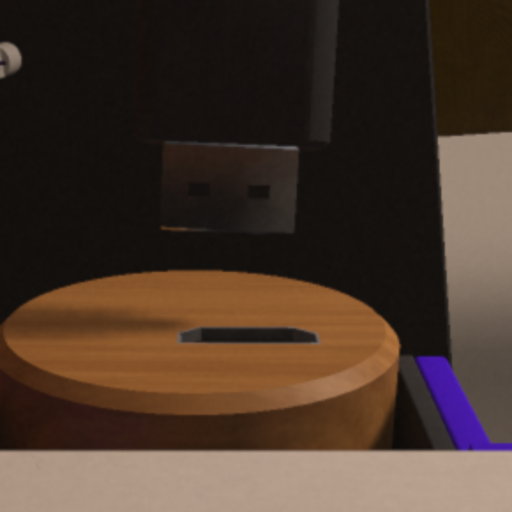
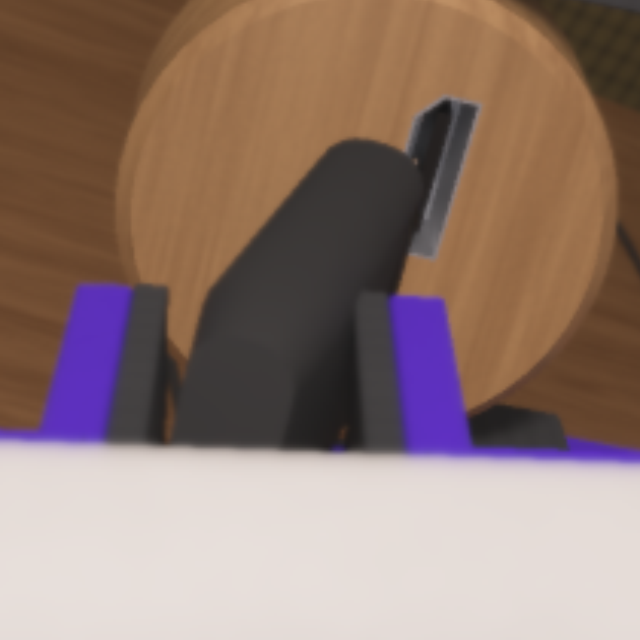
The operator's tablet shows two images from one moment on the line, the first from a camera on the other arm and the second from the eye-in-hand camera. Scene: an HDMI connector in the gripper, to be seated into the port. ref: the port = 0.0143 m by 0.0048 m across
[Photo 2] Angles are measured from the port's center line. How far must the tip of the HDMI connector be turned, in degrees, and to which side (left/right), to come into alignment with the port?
12 degrees, left
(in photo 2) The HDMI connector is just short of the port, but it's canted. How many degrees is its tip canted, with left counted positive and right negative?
-12°
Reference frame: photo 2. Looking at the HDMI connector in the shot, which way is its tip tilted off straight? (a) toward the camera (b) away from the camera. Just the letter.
b
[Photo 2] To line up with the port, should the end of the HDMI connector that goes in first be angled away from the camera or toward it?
toward
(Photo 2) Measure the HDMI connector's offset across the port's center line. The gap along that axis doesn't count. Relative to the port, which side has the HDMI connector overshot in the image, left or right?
Left
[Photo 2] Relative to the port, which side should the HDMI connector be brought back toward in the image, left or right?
Right
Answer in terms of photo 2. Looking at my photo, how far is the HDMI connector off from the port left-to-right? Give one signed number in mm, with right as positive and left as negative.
-5 mm
